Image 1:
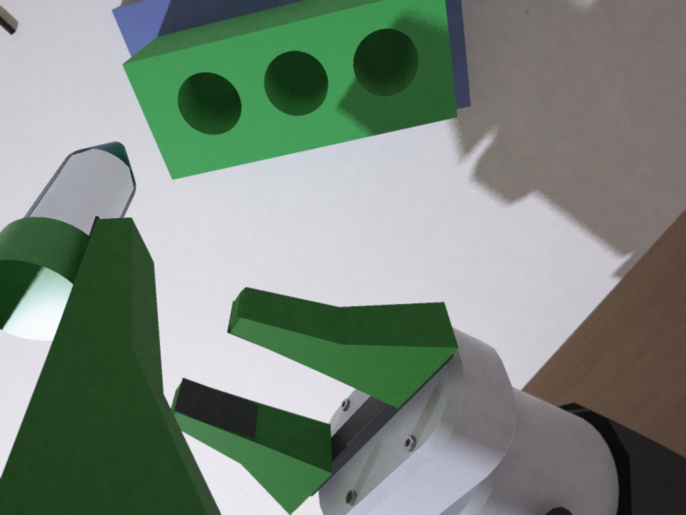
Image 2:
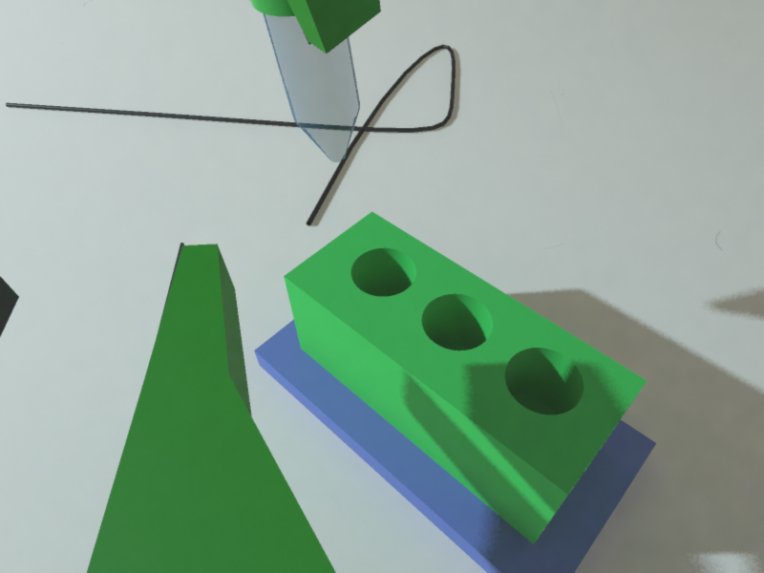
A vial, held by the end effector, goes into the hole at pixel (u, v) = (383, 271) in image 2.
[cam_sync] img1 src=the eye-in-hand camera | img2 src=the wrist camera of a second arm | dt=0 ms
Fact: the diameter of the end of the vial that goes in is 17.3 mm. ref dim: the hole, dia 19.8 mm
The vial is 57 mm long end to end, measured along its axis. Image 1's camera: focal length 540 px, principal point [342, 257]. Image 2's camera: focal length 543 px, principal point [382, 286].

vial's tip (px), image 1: [117, 148]
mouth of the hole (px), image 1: [209, 104]
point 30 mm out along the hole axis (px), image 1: [188, 140]
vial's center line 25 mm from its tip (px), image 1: [86, 202]
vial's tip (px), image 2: [337, 157]
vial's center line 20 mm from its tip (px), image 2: [322, 94]
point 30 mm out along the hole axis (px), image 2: [381, 194]
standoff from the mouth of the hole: 31.3 mm
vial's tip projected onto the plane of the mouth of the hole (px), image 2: [345, 238]
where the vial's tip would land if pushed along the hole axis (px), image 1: [150, 110]
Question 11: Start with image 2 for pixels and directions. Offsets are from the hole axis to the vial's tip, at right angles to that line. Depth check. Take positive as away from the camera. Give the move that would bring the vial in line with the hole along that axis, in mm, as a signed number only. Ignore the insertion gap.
-15.3
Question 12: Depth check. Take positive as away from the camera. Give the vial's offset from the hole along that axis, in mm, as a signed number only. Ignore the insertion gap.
+15.3
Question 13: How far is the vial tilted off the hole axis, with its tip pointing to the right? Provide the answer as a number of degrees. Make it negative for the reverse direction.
5
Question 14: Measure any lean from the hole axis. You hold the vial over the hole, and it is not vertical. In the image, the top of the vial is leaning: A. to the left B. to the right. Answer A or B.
A
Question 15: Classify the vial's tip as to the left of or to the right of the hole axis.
left
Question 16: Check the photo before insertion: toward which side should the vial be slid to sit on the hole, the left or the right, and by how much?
The right, 11.1 mm
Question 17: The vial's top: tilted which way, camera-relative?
Toward the camera.
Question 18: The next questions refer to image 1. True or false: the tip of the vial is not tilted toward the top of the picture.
False
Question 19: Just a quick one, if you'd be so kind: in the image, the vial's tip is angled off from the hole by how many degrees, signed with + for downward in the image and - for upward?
-7°
